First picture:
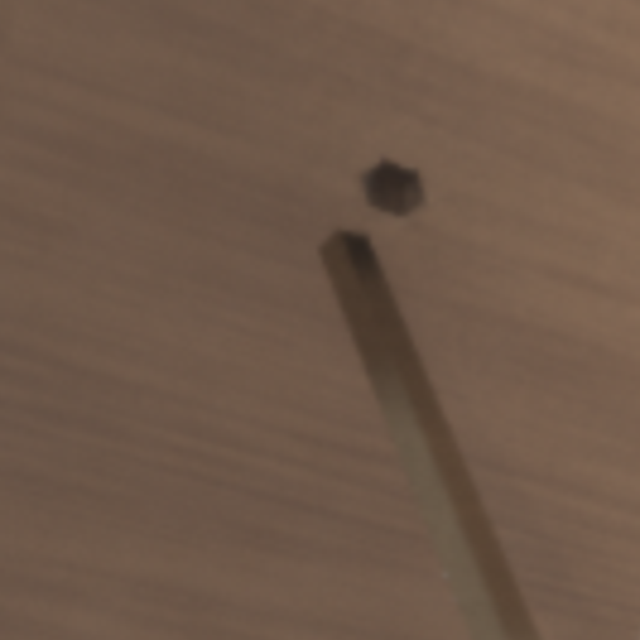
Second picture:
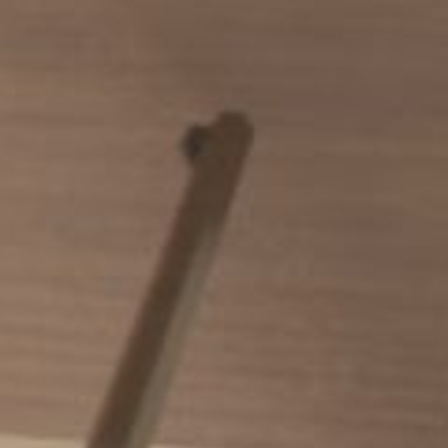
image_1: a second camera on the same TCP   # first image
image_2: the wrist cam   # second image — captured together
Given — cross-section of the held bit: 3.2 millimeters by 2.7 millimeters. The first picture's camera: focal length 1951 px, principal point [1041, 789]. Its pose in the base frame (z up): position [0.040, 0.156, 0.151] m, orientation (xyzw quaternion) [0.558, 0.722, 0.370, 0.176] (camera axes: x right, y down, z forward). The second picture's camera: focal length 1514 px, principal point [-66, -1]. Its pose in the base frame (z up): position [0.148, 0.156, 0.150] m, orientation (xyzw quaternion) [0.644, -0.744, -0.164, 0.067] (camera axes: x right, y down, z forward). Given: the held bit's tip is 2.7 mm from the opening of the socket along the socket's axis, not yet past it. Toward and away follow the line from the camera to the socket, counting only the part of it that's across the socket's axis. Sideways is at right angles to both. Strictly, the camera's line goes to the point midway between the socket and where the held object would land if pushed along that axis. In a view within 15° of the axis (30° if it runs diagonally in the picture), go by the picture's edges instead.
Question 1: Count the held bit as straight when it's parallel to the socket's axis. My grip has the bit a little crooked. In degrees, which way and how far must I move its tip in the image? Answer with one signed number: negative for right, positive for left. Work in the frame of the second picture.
15°
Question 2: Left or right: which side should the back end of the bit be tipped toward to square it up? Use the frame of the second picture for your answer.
Right
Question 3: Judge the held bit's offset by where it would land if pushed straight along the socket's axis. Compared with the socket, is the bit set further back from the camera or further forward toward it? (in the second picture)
Further forward
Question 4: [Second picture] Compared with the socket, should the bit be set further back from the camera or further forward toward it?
Further back
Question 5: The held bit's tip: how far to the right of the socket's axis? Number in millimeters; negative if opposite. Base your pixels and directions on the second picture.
2
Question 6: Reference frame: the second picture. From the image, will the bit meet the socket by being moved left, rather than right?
Yes
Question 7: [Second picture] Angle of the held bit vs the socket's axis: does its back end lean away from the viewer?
yes
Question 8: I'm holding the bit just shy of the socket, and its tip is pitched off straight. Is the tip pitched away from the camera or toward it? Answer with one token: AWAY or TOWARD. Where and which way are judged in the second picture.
TOWARD
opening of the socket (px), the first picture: [392, 192]
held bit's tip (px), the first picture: [346, 252]
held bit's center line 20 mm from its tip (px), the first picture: [430, 457]
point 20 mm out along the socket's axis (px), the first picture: [366, 409]
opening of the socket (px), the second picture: [205, 148]
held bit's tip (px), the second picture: [233, 127]
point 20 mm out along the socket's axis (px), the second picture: [224, 291]
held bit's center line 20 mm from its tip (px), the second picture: [170, 300]
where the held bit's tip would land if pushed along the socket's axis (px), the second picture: [230, 111]
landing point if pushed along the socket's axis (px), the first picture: [350, 225]
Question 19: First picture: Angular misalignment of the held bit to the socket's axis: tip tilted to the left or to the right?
left
